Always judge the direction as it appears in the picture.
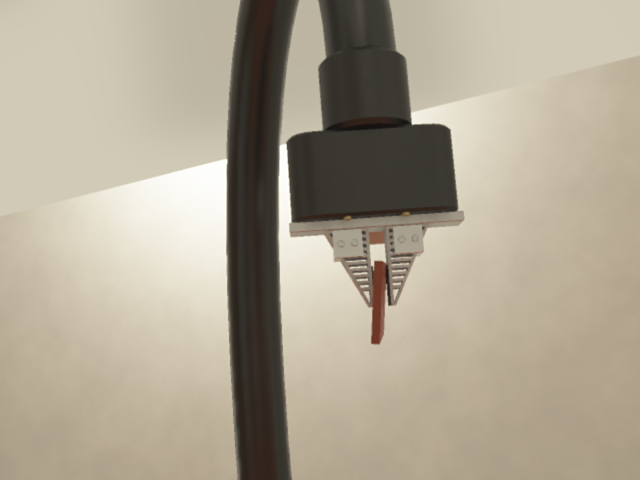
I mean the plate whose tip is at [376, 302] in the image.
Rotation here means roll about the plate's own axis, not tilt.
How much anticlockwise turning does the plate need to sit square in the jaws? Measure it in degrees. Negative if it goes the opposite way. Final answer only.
7
